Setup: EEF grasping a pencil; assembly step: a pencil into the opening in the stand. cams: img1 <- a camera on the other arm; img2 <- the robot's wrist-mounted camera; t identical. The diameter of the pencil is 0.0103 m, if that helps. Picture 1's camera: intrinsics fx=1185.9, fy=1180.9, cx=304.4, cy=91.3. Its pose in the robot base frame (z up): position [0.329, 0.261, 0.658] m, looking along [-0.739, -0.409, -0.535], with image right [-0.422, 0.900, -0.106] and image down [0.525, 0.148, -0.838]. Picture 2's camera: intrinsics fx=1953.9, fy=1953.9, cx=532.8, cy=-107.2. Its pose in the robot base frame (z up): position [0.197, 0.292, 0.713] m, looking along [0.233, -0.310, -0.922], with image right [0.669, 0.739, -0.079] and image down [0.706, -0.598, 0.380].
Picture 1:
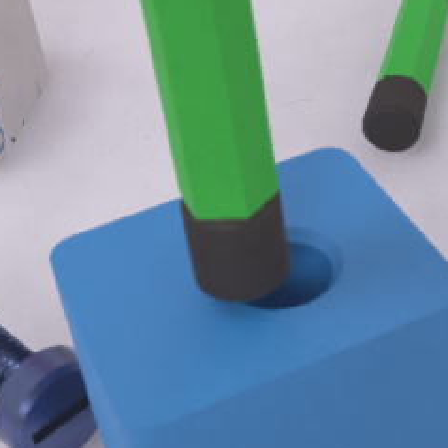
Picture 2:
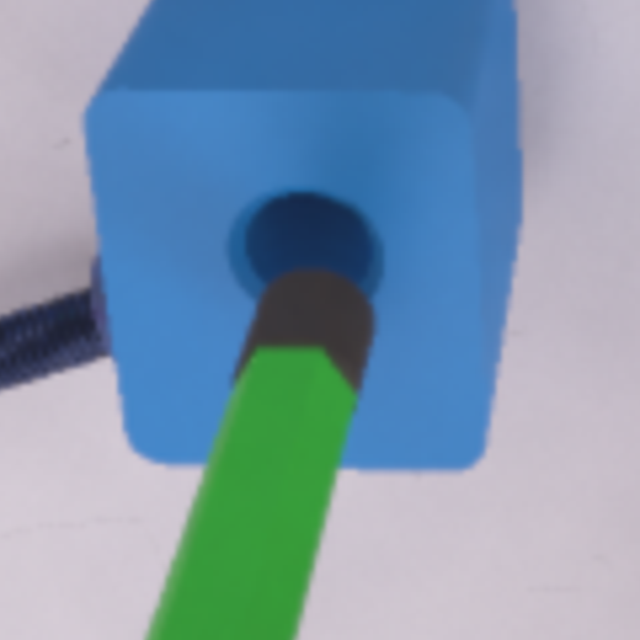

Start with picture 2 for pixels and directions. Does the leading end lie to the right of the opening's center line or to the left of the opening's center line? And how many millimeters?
2.5 mm right

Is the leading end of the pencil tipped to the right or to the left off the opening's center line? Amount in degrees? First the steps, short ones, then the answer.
Leading end at [318, 313]
30 mm back along its center line: [245, 557]
If it were straight, that would be at [241, 557]
The difference has a component of 3.1 px to the right
At about 14.09 px/mm, that's 3.1 / 14.09 = 0.2 mm
Its back end leans asin(0.2 / 30) = 0° that way
Answer: 0 degrees

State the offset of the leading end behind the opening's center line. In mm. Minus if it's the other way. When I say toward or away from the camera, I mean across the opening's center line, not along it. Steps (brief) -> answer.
Picture 2: leading end at [318, 313], opening at [305, 255]
Picture 1: leading end at [243, 275], opening at [281, 266]
Let g be the gap along the axis, d the offset away from picture 2's camera, and s the offset to the right in picture 2
s ≈ 2.5 mm
In picture 2 it looks 4.3 mm out along the axis: 0.57 g + 0.82 d - 0.01 s = 4.3
In picture 1 it looks -0.3 mm out along the axis: 0.76 g + 0.02 d - 0.65 s = -0.3
Solving: g = 1.6 mm, d = 4.1 mm
Answer: +4.1
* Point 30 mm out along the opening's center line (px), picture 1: [244, 28]
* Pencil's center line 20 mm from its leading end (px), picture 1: [216, 121]
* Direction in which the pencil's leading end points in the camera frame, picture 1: [0.10, 0.83, 0.54]
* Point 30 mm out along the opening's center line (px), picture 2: [227, 488]
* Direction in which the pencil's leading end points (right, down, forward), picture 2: [0.07, -0.38, 0.92]
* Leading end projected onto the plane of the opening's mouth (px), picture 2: [321, 302]
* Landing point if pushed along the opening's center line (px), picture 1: [245, 287]

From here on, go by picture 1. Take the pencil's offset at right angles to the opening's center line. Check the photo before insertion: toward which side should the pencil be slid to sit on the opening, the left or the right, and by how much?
The right, 4.2 mm

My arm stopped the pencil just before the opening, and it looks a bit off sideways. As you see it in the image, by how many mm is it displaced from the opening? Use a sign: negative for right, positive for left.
+4.2 mm
